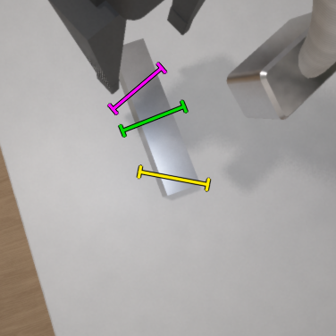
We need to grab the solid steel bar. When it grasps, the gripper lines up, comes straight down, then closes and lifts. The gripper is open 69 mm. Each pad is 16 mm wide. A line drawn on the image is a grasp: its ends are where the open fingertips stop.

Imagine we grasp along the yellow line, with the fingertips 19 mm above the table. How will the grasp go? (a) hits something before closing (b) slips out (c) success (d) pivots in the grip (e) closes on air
d
